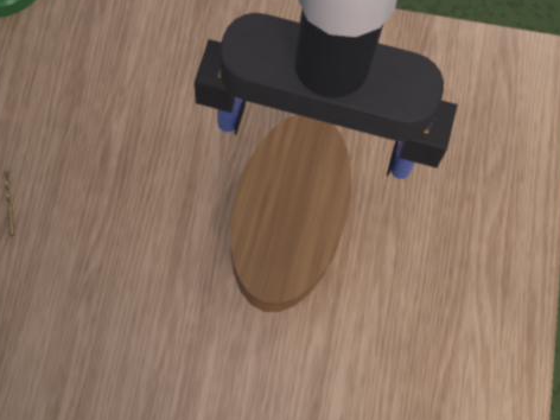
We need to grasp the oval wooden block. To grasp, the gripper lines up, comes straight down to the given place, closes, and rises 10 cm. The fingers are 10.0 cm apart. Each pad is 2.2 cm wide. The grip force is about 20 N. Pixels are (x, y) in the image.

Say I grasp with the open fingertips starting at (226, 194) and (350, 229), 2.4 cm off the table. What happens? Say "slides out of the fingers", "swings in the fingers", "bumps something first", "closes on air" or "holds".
holds
